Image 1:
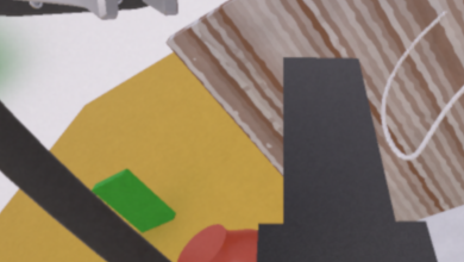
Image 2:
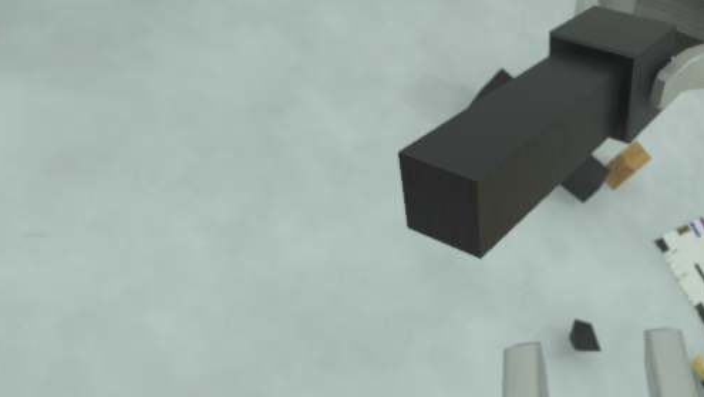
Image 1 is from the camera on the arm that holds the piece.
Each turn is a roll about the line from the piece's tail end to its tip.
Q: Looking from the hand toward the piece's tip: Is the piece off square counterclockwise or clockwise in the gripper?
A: Clockwise

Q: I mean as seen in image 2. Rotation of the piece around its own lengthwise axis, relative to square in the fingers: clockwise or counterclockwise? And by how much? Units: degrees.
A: Counterclockwise, 7°

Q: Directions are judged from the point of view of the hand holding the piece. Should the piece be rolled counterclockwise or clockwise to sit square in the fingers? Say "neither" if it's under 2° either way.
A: Counterclockwise

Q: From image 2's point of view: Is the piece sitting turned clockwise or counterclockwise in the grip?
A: Counterclockwise
